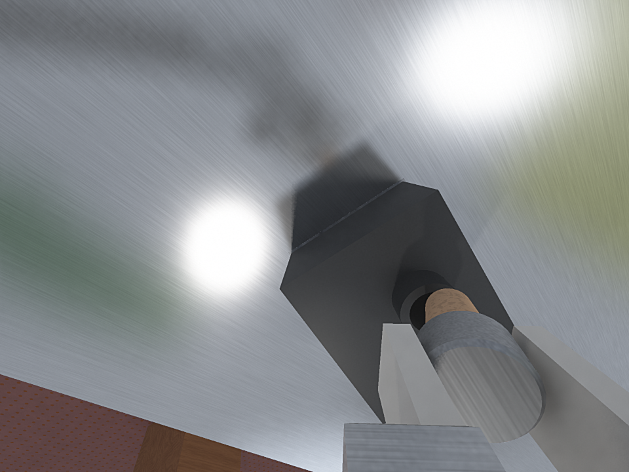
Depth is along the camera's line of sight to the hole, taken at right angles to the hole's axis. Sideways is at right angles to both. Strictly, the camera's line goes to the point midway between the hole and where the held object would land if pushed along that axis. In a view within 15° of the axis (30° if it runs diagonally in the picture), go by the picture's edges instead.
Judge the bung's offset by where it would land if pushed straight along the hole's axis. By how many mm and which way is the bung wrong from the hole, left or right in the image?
4.8 mm right
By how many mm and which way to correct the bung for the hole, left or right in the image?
4.8 mm left
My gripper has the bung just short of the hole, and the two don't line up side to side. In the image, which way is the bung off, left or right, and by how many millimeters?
Right, 4.8 mm
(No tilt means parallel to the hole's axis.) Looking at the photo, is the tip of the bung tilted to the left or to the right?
To the right.
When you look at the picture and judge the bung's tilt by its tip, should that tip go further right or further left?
The tip should go further left.
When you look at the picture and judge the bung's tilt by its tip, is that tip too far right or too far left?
The tip is too far right.
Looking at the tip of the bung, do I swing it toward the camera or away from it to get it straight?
Toward
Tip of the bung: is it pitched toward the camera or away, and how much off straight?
Away, 15°
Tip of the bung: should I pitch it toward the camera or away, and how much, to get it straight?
Toward, 15°
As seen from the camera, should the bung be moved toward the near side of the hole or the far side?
far
